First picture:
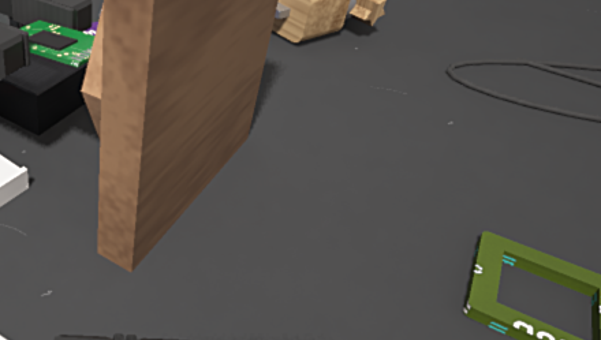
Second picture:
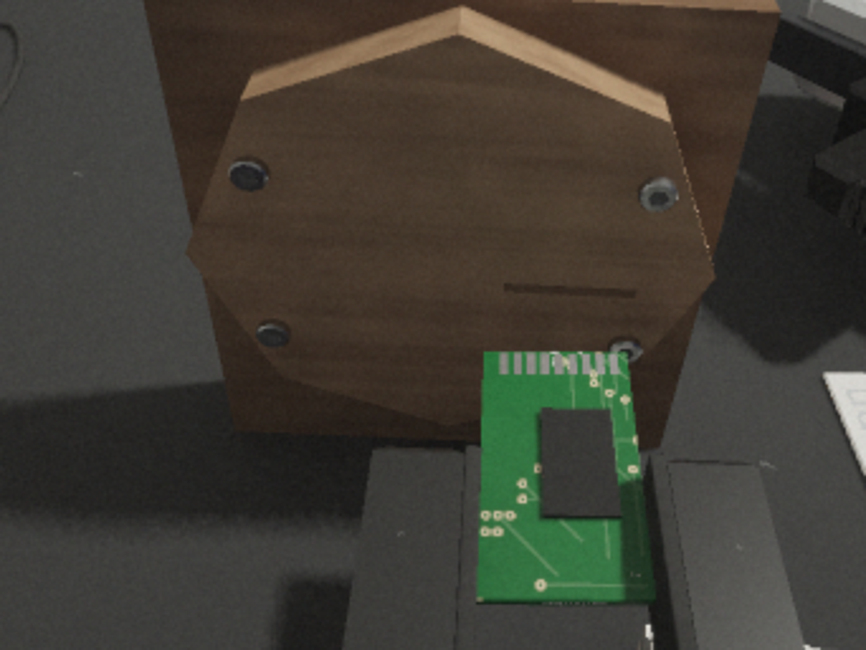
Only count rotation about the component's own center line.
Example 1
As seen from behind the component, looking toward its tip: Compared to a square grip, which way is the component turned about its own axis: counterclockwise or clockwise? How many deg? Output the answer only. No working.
Counterclockwise, 3.9°

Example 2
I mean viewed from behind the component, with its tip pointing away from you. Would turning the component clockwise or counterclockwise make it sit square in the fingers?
Clockwise

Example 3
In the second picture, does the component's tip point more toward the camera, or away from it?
Away

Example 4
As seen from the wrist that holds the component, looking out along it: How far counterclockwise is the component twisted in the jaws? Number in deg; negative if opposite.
+3.9

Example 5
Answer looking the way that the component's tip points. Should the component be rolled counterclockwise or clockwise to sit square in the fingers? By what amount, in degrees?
Clockwise, 3.9°
